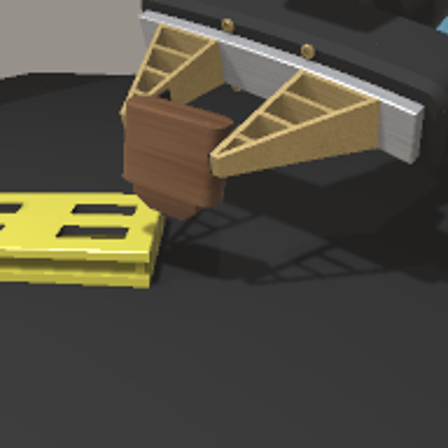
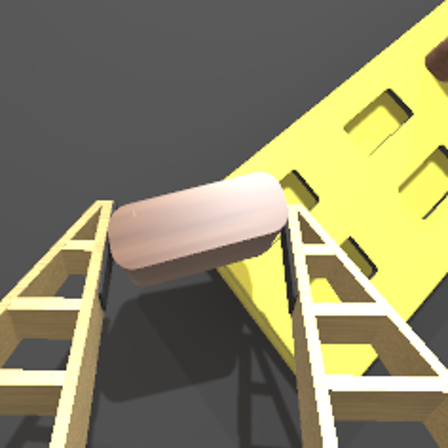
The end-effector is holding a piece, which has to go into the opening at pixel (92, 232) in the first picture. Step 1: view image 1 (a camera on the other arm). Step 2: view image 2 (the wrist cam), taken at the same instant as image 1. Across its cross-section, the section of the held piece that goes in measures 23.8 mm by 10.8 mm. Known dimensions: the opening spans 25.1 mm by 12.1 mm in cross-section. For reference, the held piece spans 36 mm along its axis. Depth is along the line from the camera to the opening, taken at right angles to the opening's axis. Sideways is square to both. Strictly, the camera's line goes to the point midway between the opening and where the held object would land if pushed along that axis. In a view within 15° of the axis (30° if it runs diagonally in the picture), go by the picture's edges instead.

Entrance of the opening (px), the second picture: (278, 209)
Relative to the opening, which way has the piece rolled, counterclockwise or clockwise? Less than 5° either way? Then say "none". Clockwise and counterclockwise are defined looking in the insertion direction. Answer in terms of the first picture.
Clockwise
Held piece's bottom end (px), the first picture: (169, 210)
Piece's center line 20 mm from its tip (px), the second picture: (198, 235)
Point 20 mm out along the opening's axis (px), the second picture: (304, 196)
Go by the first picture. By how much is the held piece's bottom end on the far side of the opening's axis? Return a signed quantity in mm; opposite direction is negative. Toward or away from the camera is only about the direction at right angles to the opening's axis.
-10.3
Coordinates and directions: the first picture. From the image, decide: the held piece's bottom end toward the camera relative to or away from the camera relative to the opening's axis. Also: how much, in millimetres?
10.3 mm toward
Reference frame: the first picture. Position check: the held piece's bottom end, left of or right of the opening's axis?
Right
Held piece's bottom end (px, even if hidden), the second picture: (198, 251)
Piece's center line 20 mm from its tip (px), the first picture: (174, 156)
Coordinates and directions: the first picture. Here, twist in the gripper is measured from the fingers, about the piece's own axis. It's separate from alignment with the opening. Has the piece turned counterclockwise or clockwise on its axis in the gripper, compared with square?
Counterclockwise
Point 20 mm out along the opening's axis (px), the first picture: (89, 178)
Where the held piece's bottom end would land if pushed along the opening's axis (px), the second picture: (190, 255)
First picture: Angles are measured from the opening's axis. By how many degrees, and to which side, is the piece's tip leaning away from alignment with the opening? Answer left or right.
4 degrees, left
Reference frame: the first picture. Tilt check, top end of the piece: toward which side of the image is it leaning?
Right
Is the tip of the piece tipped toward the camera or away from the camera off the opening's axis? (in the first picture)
Away
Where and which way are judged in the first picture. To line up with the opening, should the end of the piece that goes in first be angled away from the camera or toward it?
toward
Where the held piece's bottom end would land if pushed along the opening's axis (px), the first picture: (169, 241)
